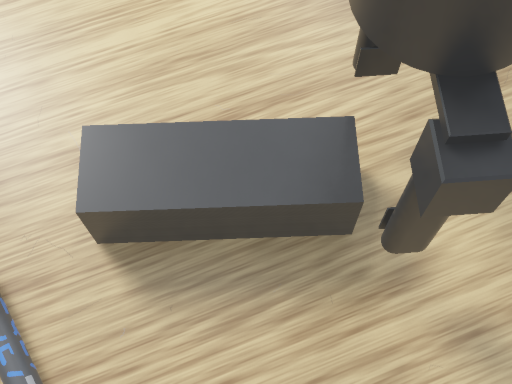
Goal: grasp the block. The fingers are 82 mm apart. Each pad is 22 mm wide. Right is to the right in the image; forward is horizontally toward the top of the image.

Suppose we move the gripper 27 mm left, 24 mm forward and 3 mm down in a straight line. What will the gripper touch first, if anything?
The block
